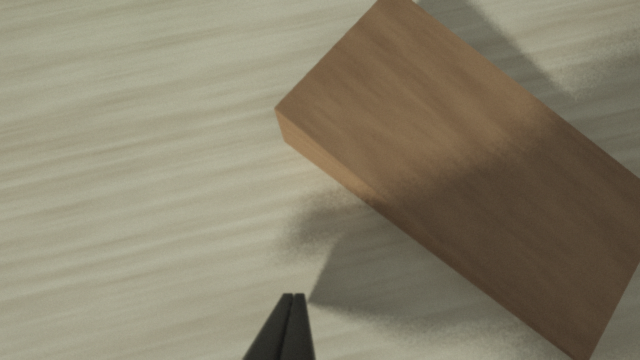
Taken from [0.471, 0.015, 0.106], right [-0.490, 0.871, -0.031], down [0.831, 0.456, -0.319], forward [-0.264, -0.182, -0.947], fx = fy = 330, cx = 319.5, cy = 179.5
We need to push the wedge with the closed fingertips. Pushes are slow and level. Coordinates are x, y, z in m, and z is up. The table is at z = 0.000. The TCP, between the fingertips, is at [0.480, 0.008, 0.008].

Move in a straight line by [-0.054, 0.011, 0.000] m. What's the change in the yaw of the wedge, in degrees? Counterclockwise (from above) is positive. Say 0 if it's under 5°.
0
